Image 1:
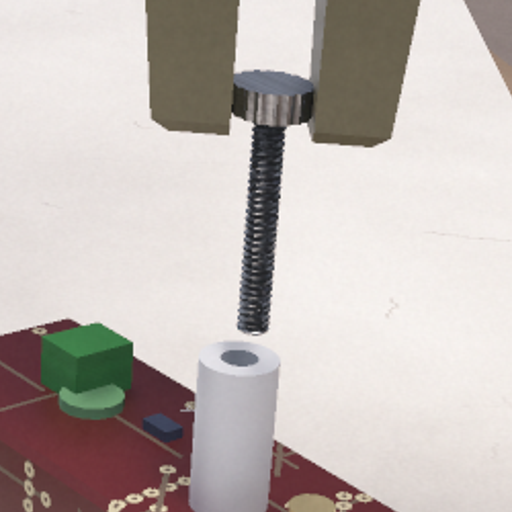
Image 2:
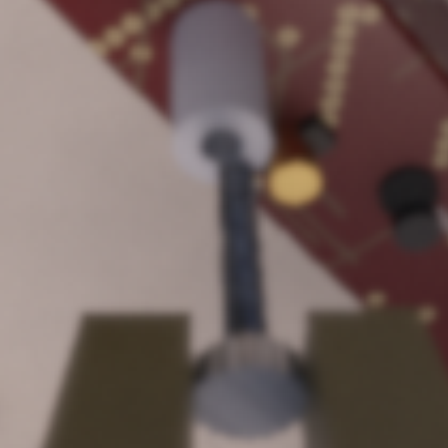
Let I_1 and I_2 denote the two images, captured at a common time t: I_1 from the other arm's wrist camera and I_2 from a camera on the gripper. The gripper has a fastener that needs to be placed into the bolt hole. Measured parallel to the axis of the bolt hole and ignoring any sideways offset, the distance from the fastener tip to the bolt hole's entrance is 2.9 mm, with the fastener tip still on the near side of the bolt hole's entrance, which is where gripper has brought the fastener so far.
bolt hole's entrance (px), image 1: (239, 358)
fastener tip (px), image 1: (252, 329)
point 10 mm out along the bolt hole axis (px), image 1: (247, 256)
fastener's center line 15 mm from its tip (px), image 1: (265, 171)
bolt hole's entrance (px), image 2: (221, 146)
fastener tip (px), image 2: (236, 169)
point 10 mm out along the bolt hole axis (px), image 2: (225, 233)
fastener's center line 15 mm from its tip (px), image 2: (244, 313)
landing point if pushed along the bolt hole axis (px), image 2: (234, 145)
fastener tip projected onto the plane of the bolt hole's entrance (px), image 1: (250, 358)
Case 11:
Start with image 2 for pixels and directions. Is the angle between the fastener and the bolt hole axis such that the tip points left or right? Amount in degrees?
0°
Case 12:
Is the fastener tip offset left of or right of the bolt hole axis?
right
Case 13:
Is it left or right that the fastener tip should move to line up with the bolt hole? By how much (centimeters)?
0.1 cm left
